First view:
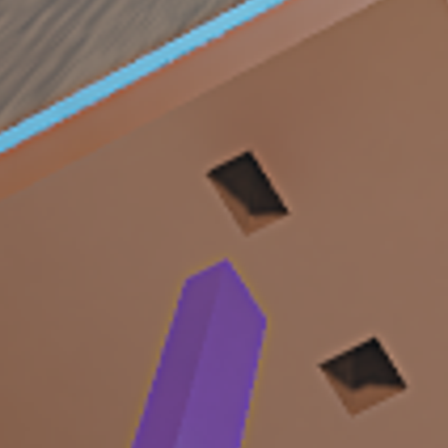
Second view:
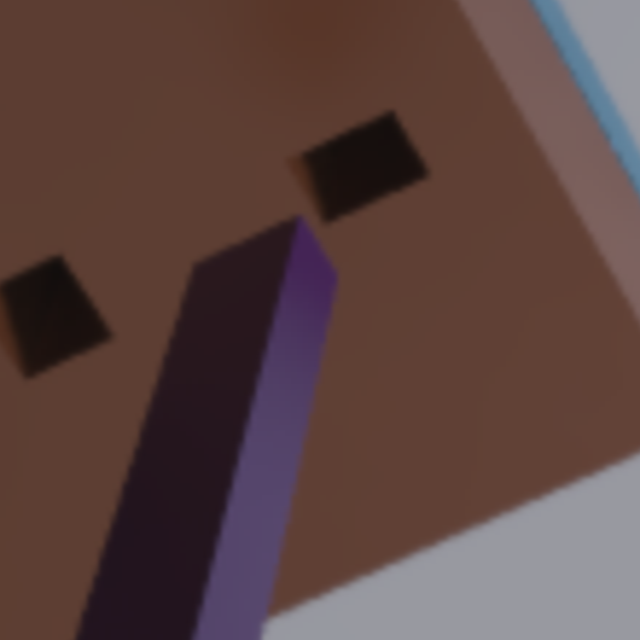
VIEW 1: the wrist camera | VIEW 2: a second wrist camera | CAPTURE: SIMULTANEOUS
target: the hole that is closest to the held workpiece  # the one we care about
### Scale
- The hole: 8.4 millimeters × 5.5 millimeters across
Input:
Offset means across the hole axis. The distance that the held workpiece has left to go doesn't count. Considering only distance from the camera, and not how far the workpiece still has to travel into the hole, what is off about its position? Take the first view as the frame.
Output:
It is too far from the camera
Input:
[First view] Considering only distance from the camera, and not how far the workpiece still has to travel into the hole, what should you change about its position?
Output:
Move it closer to the camera
